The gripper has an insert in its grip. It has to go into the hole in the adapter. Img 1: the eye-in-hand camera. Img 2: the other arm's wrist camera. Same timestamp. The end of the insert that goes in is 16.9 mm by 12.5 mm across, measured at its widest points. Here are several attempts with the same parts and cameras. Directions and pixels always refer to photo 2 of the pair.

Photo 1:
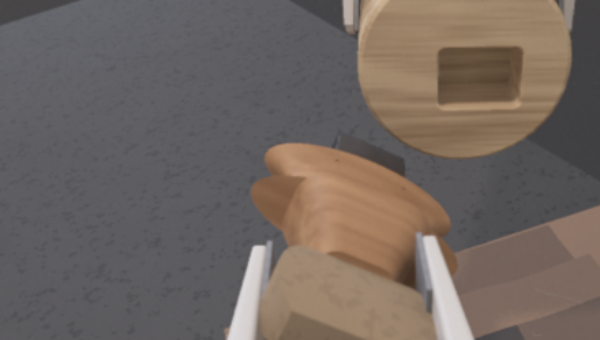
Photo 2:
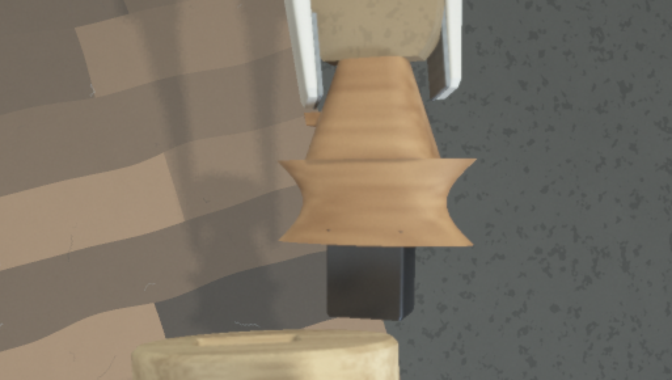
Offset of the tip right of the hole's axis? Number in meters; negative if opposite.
0.0255
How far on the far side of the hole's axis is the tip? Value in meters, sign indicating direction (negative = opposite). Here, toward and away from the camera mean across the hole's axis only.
0.0233
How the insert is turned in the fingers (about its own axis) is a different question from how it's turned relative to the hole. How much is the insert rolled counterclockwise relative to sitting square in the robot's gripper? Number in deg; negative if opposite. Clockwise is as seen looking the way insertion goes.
-26
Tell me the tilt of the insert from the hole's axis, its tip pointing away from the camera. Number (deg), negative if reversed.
7
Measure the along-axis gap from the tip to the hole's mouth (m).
0.0026 m

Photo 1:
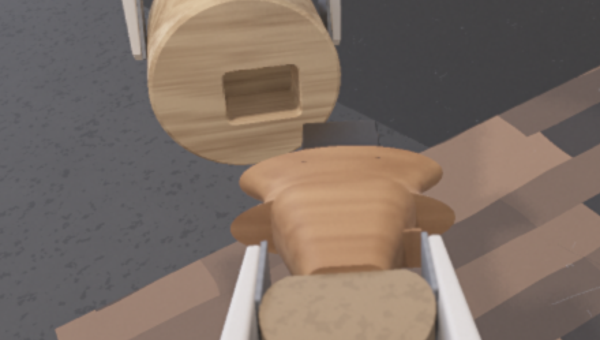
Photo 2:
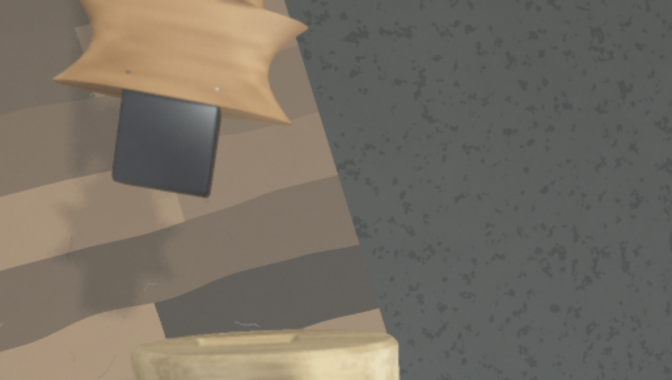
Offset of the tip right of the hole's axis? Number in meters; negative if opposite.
-0.0142
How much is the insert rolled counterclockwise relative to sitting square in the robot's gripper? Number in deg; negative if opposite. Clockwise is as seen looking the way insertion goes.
0
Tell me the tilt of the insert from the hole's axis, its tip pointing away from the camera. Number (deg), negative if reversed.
5
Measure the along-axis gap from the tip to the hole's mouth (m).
0.0284 m

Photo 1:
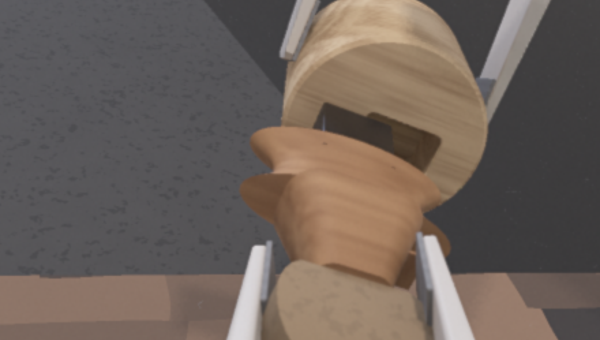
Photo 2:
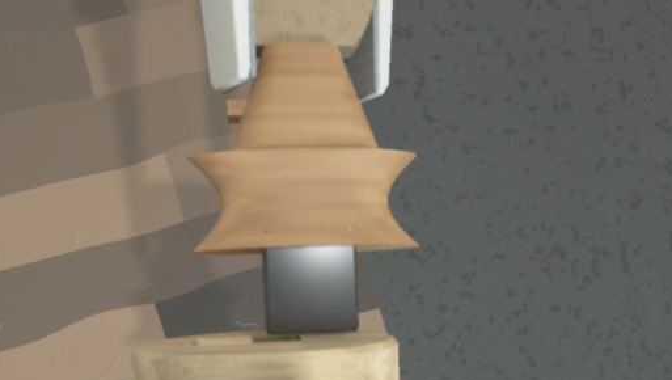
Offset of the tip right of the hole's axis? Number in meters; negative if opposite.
0.0121
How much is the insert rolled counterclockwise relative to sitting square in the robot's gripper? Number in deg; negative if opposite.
-24
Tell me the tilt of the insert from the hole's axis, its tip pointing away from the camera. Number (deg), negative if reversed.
-4
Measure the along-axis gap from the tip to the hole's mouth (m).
0.0008 m

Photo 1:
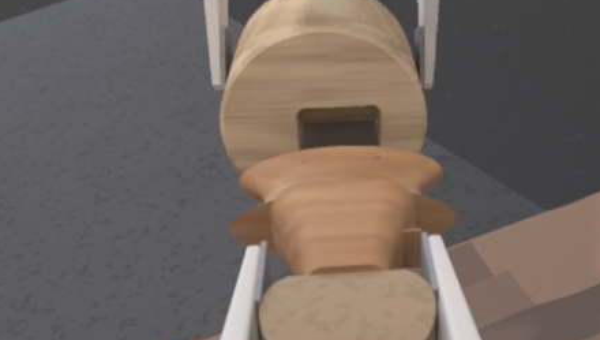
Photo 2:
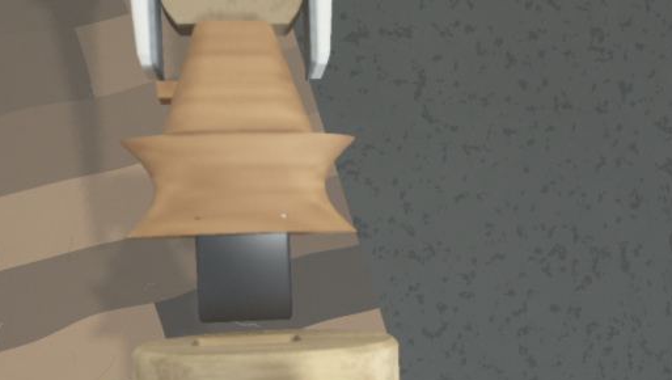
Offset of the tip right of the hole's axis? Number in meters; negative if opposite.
0.0000
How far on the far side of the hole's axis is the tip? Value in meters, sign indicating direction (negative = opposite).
0.0000
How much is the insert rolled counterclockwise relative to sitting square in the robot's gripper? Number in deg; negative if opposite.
0
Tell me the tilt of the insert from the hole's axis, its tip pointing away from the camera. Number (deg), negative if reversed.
0
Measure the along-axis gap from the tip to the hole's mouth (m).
0.0039 m

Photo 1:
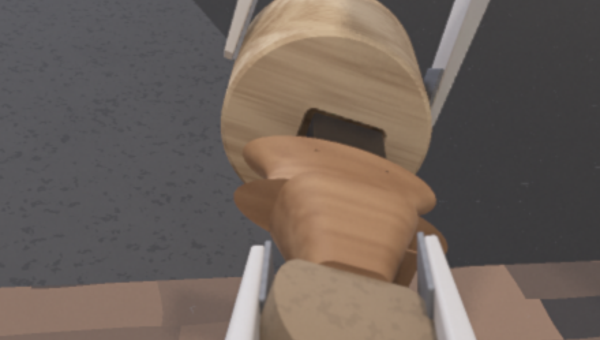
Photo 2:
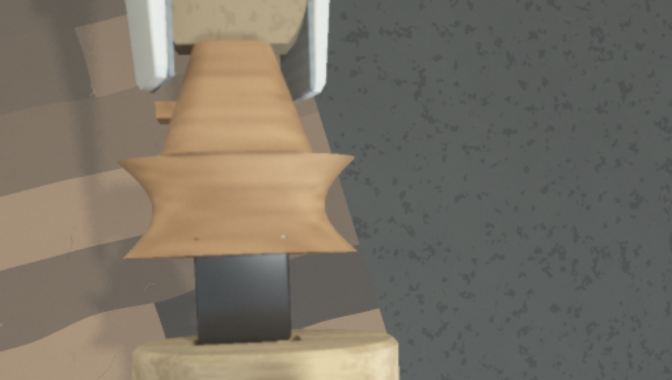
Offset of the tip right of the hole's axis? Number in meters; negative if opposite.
-0.0003
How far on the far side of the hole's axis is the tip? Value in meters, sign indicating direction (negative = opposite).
-0.0010
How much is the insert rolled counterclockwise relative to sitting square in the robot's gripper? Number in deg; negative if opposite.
-22
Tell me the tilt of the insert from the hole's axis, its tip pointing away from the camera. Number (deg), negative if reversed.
0
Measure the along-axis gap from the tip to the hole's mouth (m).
0.0002 m

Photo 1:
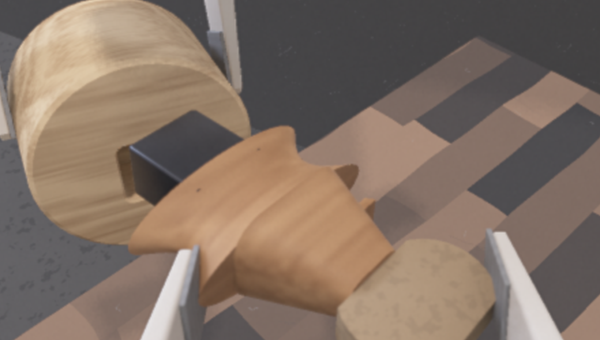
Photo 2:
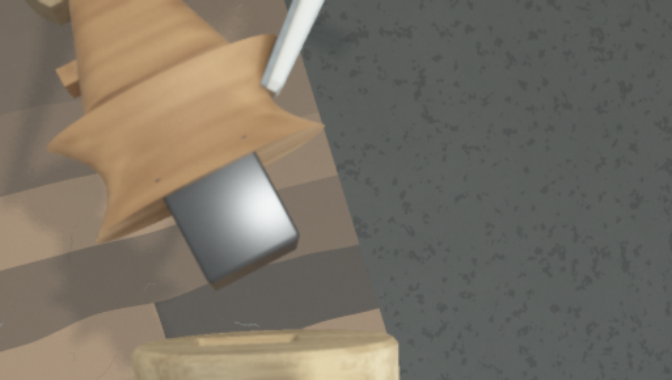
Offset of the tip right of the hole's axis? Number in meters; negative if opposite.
0.0022
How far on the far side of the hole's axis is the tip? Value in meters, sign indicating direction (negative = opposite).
-0.0135
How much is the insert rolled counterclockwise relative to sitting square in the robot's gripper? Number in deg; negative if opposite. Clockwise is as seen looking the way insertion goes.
-9
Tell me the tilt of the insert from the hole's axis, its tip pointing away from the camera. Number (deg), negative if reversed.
-8
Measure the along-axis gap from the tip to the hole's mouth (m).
0.0138 m
